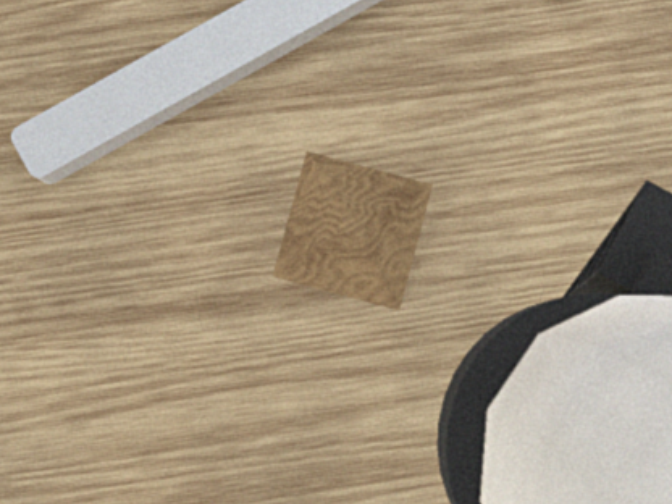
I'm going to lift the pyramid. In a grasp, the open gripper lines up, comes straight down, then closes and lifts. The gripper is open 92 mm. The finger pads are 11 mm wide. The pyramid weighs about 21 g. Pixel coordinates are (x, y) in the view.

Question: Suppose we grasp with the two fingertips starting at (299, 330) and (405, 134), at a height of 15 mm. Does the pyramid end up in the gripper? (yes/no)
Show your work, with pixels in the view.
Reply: Way in: clear.
The fingers overlap it by 13 mm from their tips.
They meet a corner or a slope.
That's too steep for friction to hold.
Answer: no
